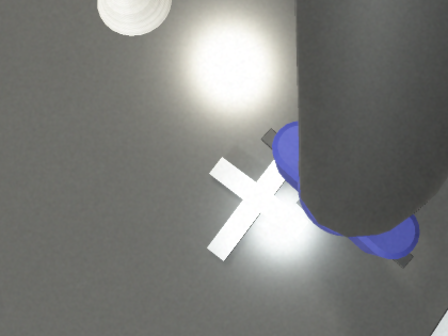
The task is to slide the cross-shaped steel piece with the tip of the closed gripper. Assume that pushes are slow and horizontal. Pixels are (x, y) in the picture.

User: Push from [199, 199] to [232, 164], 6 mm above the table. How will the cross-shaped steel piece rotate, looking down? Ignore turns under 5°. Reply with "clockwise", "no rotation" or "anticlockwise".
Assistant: clockwise
